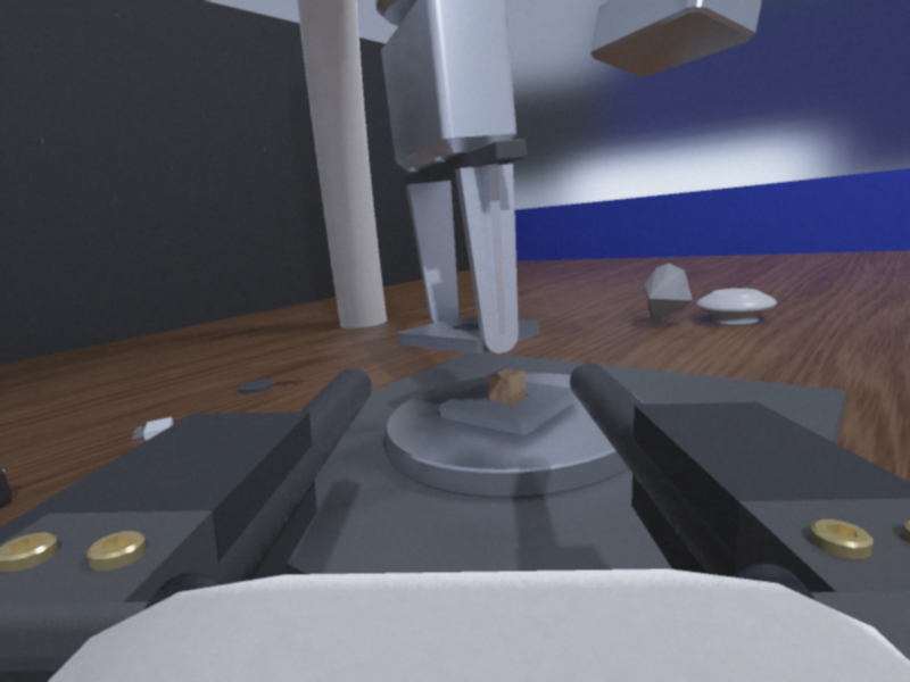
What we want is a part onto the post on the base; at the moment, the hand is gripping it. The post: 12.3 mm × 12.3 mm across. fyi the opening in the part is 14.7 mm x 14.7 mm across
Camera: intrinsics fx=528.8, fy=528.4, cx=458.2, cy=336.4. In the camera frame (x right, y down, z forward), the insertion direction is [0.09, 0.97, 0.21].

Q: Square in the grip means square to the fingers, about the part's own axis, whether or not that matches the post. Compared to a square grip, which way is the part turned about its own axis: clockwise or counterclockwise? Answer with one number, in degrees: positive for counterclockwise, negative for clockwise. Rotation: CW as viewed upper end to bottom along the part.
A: 28.9
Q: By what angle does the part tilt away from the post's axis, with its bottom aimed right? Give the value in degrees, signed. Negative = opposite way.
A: -1.7
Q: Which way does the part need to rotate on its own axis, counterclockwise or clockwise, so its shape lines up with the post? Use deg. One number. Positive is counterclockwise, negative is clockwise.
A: 0.2
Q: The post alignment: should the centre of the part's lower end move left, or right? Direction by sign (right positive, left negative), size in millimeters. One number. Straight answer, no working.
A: 15.0
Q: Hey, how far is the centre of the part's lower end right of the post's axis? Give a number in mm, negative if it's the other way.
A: -15.0
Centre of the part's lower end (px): (470, 339)
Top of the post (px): (506, 373)
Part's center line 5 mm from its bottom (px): (469, 328)
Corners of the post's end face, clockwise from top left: (487, 375), (502, 368), (524, 371), (509, 378)
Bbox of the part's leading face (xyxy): [397, 327, 541, 354]
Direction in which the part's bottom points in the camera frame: [0.06, 0.98, 0.18]
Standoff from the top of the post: 17.4 mm
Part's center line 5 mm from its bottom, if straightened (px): (469, 328)
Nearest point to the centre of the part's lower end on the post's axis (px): (503, 336)
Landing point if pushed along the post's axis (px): (473, 376)
